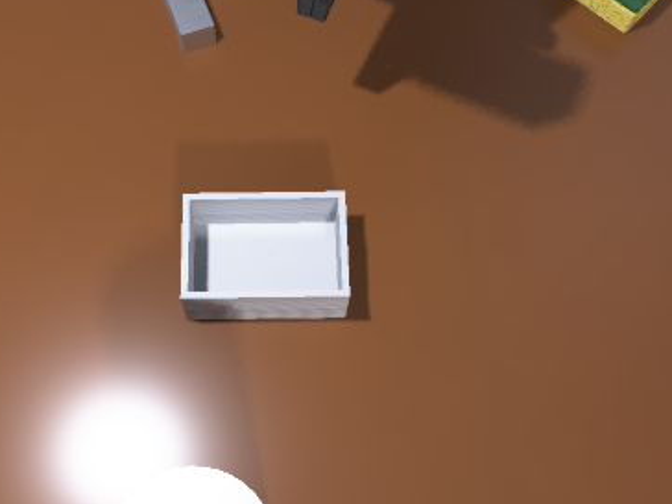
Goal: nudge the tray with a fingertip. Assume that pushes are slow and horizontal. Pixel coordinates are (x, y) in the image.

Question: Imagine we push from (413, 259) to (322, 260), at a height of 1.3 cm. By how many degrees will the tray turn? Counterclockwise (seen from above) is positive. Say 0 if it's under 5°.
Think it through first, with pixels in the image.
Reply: In the image, it goes mostly left.
The center of mass is at (265, 259).
The push's line passes through the center of mass.
Pushing left, through the center of mass, slides it with almost no turn.
Answer: 0
